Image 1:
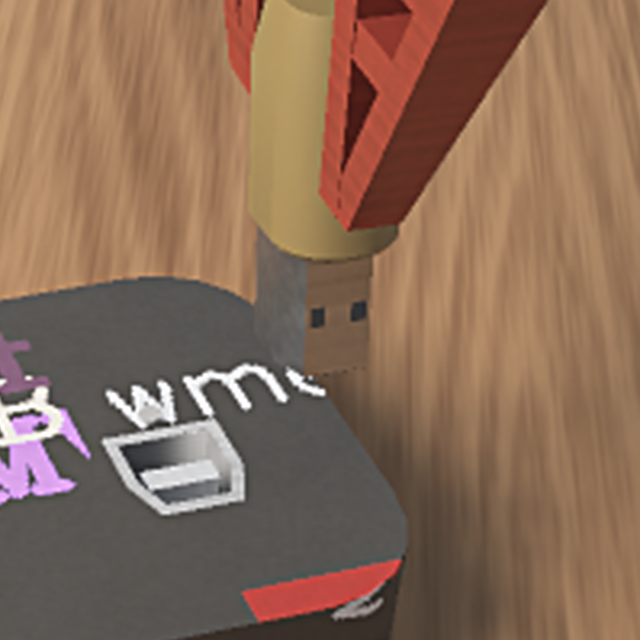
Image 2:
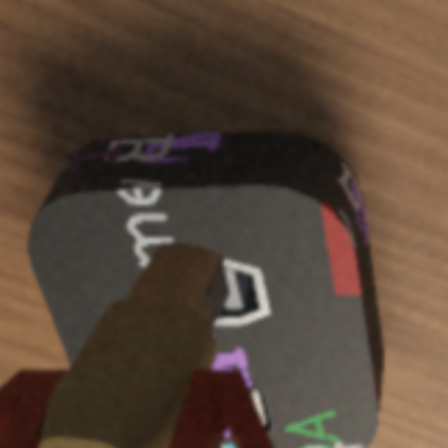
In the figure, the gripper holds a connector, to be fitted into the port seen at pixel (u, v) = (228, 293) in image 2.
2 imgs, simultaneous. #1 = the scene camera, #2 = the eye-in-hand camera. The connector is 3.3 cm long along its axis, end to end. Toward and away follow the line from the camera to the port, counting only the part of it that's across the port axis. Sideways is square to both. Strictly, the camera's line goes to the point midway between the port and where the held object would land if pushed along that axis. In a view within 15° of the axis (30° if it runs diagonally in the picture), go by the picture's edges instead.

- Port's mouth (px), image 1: [180, 467]
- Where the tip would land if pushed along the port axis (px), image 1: [302, 447]
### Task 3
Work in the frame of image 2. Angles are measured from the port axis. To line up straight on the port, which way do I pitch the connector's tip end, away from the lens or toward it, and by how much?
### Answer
Away from the lens, 4°
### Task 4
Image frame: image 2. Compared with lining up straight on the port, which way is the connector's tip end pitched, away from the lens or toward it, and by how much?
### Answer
Toward the lens, 4°
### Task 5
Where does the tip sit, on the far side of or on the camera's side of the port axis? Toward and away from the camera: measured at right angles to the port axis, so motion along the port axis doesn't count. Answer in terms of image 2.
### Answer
Camera's side
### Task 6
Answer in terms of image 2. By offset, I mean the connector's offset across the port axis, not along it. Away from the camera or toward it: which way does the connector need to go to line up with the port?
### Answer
away
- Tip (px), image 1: [316, 350]
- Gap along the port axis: 11 mm
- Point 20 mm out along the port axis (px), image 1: [201, 281]
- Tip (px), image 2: [197, 270]
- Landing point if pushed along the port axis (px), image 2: [213, 222]
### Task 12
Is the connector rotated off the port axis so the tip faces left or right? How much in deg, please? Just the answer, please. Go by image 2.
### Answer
Right, 7°
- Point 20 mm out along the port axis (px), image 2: [200, 391]
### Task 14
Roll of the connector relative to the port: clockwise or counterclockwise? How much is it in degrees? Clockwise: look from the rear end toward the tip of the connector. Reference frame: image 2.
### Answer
Clockwise, 2°
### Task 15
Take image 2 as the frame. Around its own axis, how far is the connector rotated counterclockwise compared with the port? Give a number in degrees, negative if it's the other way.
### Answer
-2
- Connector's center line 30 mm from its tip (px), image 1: [329, 23]
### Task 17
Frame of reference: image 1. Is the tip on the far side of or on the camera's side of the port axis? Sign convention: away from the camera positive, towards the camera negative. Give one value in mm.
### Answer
5
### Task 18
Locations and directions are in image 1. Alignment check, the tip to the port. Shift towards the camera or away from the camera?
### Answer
Towards
